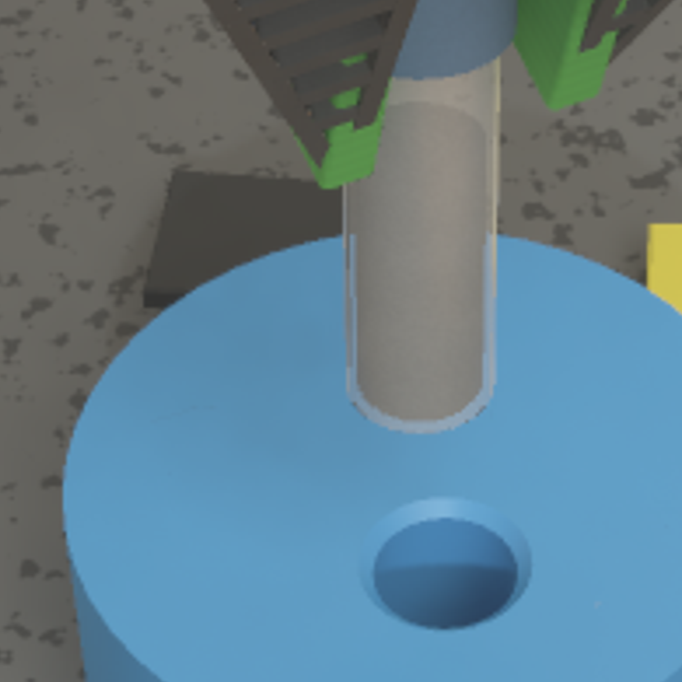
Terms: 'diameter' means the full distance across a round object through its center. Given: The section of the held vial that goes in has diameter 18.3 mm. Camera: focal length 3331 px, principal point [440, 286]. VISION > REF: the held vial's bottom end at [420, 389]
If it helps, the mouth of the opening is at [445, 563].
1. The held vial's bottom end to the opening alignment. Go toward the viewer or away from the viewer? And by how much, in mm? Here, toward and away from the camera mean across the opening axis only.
away, 0.6 mm
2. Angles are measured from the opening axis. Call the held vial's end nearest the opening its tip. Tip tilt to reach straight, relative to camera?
5° away from the camera.
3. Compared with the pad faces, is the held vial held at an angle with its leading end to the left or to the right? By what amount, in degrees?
left, 4°
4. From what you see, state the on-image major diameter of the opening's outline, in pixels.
145 px
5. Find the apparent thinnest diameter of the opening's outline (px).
110 px
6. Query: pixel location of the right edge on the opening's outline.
[517, 561]
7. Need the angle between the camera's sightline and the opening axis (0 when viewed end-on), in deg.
40°
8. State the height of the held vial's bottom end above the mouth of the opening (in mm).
33.9 mm
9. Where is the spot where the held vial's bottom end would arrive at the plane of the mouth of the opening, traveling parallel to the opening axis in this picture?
[424, 567]
